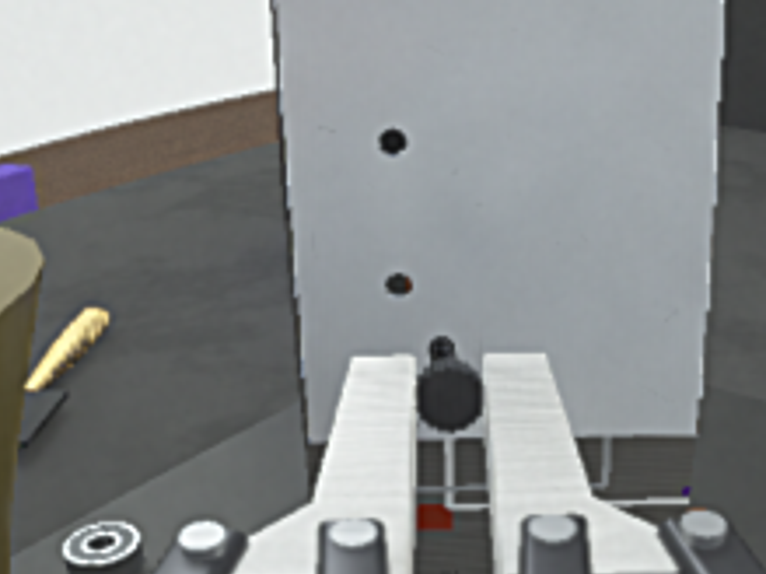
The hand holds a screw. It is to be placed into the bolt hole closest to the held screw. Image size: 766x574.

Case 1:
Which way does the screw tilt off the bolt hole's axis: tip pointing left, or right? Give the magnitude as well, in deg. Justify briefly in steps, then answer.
Tip at [441, 347]
20 mm back along its center line: [449, 398]
If it were straight, that would be at [442, 402]
The difference has a component of 7.6 px right
At about 7.47 px/mm, that's 7.6 / 7.47 = 1.0 mm
Its tail end leans asin(1.0 / 20) = 3° that way, so its tip points left
=> 3° left

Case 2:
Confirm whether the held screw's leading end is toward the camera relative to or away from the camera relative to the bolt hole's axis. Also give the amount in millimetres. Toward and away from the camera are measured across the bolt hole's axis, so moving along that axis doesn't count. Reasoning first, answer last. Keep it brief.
Tip at [441, 347], bolt hole at [398, 286]
Gap along the axis ≈ 25.7 mm
Pushed straight in, it lands at [440, 292]
Its miss has a component of 4.1 px away from the camera
Scale that way ≈ 5.48 px/mm
Offset = 4.1 / 5.48 = 0.7 mm
=> 0.7 mm away

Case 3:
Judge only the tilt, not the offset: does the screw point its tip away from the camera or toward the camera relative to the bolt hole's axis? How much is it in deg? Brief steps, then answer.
If it were straight, the screw would be seen about 22° from end-on
It's seen about 20° from end-on
Its tail end leans 22 - 20 = 2° toward the camera, so its tip points away from the camera
=> 2° away

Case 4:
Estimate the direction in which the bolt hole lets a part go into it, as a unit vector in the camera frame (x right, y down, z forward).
[0.00, -0.51, 0.86]

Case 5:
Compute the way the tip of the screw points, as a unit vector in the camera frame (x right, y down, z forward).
[-0.05, -0.49, 0.87]
